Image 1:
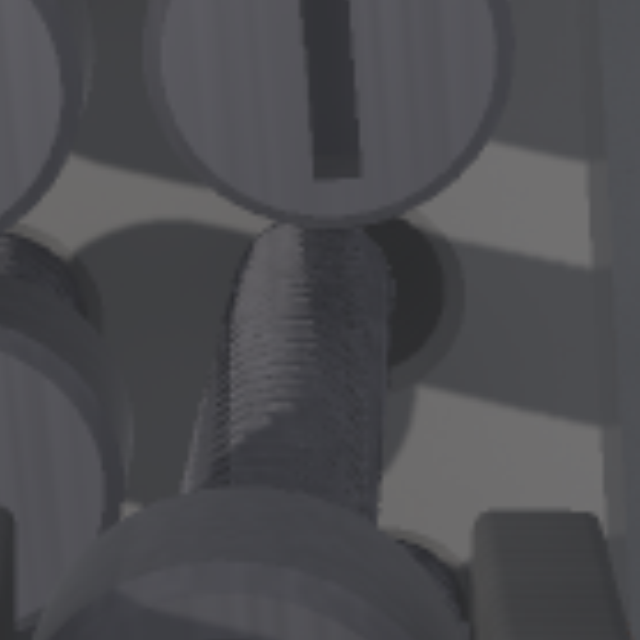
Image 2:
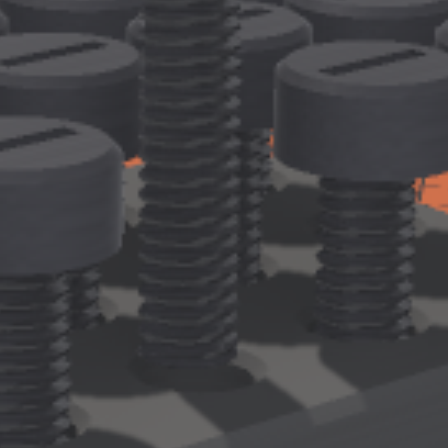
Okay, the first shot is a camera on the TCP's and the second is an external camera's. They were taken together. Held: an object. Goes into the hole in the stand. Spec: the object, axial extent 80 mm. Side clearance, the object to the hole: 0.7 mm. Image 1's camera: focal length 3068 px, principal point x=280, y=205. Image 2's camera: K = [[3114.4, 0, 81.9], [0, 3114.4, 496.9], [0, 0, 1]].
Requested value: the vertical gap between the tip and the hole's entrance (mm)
0 mm

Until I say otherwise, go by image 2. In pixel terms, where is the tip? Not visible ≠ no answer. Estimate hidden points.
x=188, y=355

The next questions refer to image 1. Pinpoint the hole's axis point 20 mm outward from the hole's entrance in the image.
x=358, y=394

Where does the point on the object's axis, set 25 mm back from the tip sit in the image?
x=295, y=403

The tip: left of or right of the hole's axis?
left

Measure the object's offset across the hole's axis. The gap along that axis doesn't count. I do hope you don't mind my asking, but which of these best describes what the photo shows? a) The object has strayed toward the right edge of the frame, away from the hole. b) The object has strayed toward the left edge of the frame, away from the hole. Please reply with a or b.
b

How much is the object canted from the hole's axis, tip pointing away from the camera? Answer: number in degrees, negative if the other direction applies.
1

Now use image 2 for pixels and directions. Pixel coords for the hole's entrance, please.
x=197, y=368

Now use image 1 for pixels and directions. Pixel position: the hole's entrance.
x=354, y=297

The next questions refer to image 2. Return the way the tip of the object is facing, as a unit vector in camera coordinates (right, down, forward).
[0.01, 0.94, 0.34]

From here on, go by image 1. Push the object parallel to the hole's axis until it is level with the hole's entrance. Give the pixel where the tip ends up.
x=314, y=285

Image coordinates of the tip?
x=314, y=287

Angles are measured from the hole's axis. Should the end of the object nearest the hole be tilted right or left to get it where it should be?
left

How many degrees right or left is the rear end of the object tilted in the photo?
3° left.

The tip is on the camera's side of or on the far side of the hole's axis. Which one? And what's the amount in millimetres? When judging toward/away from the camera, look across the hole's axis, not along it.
camera's side, 1 mm

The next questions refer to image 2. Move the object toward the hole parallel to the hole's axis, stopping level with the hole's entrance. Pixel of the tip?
x=188, y=359

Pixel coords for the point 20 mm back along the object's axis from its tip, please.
x=189, y=187

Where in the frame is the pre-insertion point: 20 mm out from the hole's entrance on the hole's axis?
x=200, y=201

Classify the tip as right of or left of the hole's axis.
left
